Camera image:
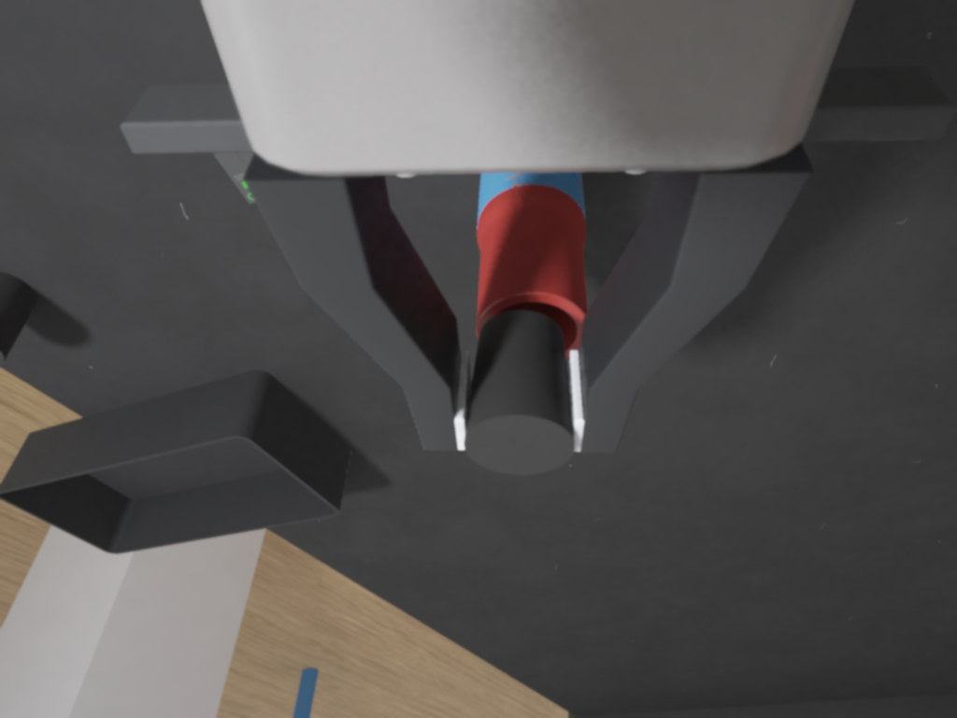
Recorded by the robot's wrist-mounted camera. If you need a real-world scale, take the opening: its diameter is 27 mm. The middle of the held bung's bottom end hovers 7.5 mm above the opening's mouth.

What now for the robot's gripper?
Shift the held bung 3.4 mm right and 5.8 mm to the far side. Then slide it straight in.
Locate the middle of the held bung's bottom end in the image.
[520, 339]
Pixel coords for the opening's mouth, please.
[532, 333]
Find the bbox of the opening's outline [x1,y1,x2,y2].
[488, 301, 577, 361]
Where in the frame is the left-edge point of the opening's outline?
[487, 333]
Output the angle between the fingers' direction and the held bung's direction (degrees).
90.0
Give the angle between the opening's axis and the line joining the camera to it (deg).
48.3
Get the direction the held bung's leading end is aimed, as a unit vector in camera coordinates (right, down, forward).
[0.06, -0.77, 0.64]
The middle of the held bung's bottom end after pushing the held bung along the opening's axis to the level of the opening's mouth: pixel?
[521, 320]
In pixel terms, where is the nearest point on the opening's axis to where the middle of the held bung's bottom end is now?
[532, 352]
